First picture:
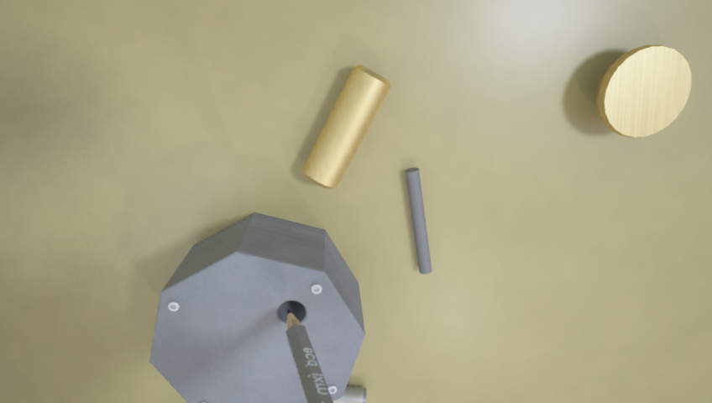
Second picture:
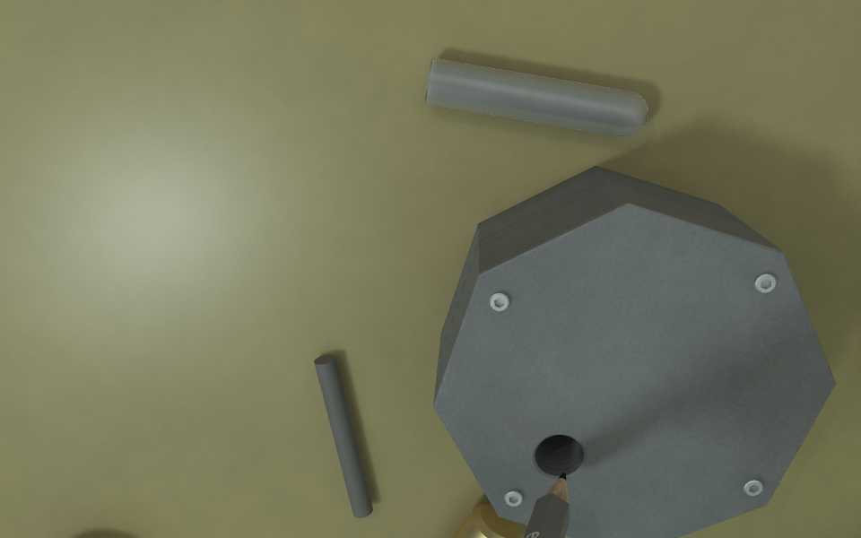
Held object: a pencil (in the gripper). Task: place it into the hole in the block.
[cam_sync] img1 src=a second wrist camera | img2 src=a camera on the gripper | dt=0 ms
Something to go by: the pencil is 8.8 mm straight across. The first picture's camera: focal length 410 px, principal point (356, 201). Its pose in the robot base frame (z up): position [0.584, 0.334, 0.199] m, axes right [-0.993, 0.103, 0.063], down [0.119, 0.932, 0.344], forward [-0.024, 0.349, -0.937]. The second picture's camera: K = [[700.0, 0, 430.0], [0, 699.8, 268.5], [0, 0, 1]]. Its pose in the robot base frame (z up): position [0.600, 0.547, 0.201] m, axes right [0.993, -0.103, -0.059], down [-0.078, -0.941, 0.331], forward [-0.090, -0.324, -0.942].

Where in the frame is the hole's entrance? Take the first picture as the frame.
(291, 313)
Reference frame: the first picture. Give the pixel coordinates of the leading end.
(288, 310)
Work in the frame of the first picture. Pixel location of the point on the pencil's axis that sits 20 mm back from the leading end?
(298, 340)
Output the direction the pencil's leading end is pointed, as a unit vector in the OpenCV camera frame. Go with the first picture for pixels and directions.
[-0.34, -0.35, 0.87]
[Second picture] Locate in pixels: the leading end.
(564, 474)
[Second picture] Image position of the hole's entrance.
(559, 457)
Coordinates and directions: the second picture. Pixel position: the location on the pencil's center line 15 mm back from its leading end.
(553, 508)
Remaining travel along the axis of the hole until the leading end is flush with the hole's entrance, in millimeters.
2 mm
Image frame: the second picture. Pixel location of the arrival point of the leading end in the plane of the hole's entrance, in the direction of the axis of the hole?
(562, 468)
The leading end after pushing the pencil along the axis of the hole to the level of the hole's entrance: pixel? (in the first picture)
(288, 306)
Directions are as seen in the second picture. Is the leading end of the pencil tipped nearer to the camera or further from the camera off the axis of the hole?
further
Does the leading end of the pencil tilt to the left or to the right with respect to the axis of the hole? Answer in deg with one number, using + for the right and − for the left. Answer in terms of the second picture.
+15.5
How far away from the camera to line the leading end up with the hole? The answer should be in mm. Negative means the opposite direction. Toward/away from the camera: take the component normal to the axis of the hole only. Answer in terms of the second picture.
-4
